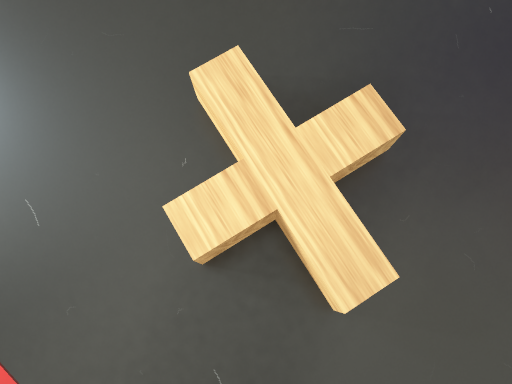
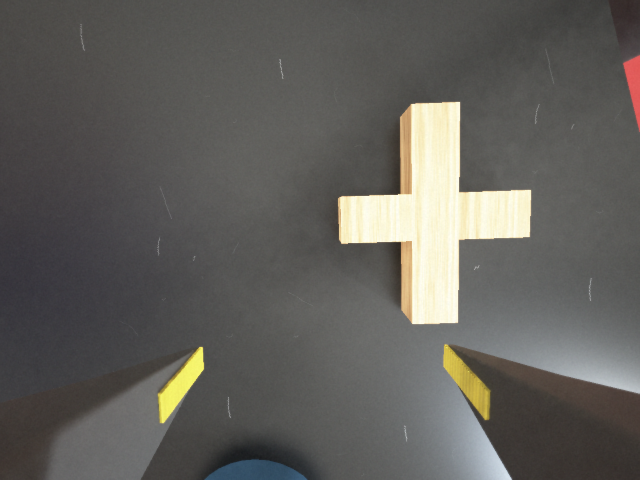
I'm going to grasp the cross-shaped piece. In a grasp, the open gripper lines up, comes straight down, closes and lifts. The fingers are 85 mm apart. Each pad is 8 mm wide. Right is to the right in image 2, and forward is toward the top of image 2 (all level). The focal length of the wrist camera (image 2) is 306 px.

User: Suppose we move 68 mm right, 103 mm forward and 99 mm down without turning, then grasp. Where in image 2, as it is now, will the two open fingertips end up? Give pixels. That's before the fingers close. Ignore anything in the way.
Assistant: (361, 130) and (494, 128)

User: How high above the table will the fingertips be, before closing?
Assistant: 8 mm

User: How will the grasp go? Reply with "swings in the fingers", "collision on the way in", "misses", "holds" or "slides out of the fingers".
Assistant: holds

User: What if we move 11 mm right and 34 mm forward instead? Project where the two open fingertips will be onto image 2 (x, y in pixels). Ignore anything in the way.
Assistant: (231, 262) and (479, 259)

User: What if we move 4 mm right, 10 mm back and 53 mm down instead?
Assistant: (250, 328) and (410, 326)
